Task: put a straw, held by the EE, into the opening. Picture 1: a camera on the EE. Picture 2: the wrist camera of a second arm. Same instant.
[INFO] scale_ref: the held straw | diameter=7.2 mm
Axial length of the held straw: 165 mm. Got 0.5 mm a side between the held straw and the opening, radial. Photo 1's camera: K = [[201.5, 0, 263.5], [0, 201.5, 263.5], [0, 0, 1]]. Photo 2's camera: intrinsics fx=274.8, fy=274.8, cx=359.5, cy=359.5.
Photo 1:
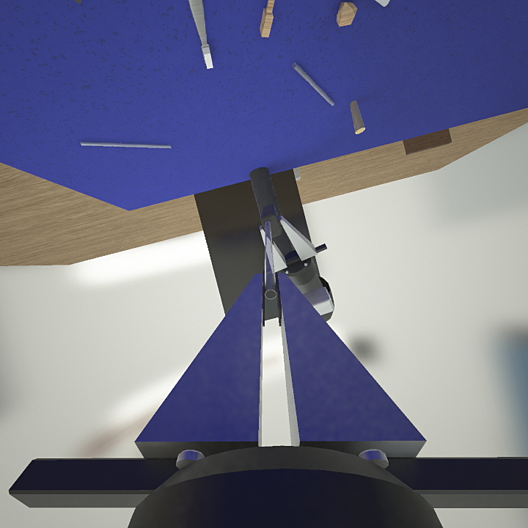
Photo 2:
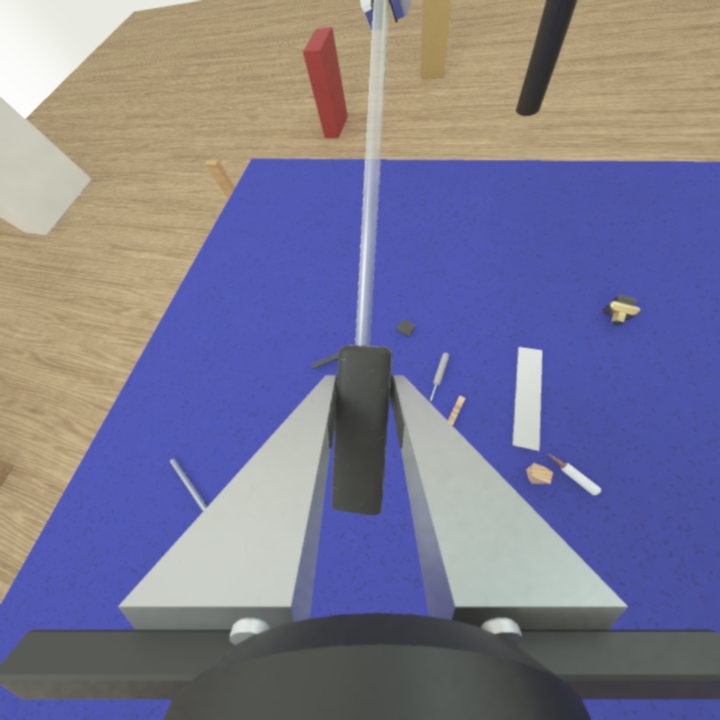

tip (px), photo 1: (267, 223)
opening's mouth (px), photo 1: (267, 223)
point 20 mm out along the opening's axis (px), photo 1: (267, 227)
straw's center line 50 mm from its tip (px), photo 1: (268, 234)
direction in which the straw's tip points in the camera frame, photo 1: [0.01, -0.44, 0.90]
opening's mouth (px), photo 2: (362, 345)
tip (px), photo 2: (362, 345)
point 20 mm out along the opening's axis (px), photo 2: (364, 304)
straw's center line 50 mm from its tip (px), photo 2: (368, 241)
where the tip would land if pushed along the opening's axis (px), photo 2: (362, 345)
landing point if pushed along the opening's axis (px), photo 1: (267, 223)
